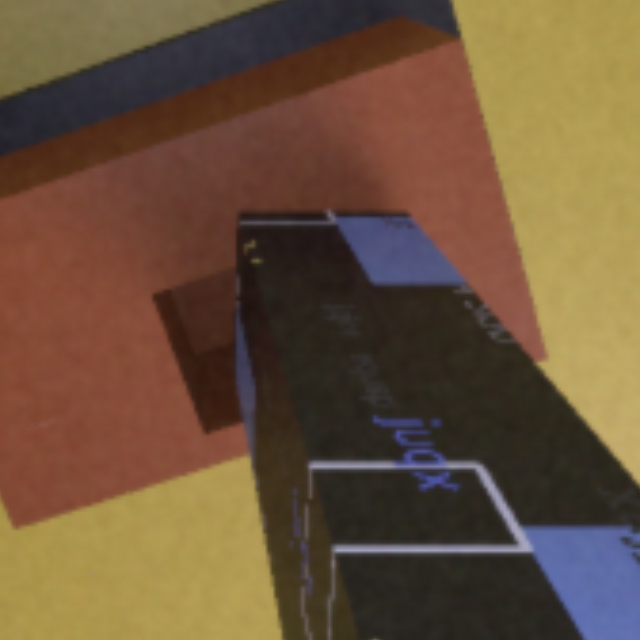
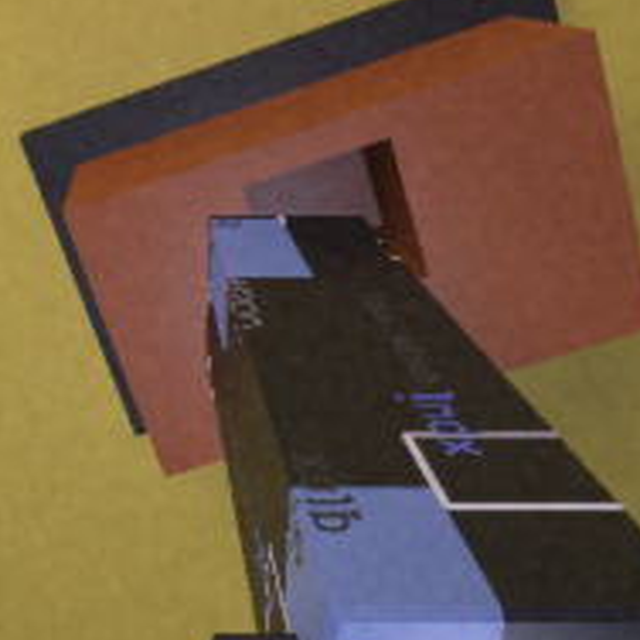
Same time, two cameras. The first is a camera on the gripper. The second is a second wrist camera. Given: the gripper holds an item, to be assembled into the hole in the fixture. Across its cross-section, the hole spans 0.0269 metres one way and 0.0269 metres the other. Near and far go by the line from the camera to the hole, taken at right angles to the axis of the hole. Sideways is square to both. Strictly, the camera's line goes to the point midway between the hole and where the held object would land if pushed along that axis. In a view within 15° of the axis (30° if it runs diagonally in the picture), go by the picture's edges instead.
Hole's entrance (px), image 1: [255, 340]
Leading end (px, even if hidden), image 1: [317, 289]
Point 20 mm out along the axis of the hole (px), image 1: [270, 395]
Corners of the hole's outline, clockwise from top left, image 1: [151, 294], [309, 241], [356, 385], [204, 435]
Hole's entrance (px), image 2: [336, 232]
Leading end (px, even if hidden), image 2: [281, 285]
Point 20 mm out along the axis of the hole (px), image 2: [362, 269]
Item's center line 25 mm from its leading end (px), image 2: [306, 341]
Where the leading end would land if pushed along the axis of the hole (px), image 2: [279, 282]
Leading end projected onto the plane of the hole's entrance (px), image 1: [316, 286]

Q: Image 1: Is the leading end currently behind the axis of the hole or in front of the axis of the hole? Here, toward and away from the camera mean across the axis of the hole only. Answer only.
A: In front

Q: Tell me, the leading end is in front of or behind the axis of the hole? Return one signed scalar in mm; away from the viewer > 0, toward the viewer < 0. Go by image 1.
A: -5.5

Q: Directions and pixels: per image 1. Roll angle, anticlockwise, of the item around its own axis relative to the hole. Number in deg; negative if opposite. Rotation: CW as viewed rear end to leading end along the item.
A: -20

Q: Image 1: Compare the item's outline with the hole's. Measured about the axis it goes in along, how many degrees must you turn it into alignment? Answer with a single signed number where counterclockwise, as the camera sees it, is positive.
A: +20 degrees

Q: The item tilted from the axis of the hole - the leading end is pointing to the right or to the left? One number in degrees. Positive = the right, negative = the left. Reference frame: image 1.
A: 1

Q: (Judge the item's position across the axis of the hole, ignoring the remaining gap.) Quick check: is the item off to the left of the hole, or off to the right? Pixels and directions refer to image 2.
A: It's off to the left.

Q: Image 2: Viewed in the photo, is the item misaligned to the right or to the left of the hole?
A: Left
